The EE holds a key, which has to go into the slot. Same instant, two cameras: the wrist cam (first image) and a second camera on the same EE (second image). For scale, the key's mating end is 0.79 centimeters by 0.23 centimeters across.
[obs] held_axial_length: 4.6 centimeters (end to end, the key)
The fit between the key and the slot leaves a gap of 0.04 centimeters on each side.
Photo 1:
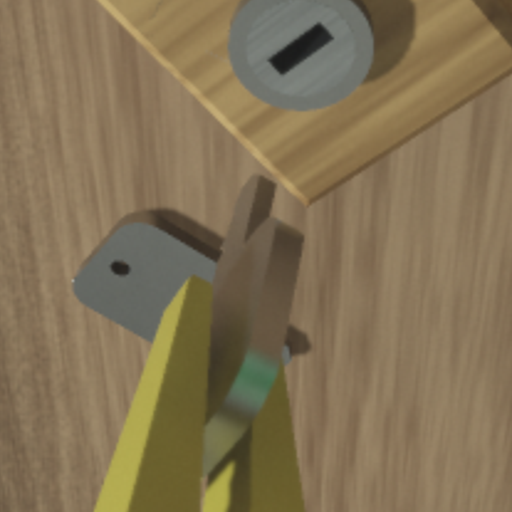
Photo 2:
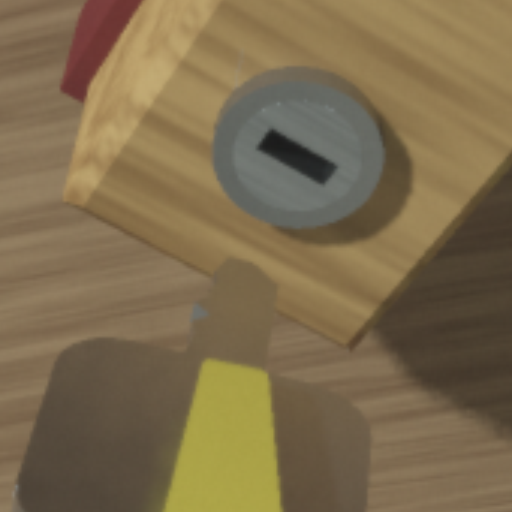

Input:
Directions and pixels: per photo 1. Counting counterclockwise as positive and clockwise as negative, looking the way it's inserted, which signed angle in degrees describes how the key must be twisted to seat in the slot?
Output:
-19°
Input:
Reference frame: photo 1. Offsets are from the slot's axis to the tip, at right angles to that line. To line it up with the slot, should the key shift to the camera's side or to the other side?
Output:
the camera's side
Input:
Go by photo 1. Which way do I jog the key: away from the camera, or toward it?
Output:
toward
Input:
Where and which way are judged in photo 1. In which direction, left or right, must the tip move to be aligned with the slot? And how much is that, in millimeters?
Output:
4 mm right
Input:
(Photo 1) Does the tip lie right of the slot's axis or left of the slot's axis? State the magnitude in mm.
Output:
4 mm left
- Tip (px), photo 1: (254, 186)
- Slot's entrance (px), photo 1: (300, 49)
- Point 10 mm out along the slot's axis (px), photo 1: (298, 91)
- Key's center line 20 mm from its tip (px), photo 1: (227, 297)
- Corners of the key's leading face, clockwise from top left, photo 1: (251, 175), (268, 184), (258, 197), (241, 188)
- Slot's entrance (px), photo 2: (297, 157)
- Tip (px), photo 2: (238, 269)
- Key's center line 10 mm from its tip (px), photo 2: (227, 326)
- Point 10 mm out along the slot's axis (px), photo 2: (293, 210)
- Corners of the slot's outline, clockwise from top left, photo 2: (270, 127), (339, 166), (323, 186), (255, 148)
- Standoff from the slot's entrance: 25 mm
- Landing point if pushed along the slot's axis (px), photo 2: (253, 130)
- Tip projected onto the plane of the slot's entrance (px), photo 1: (265, 72)
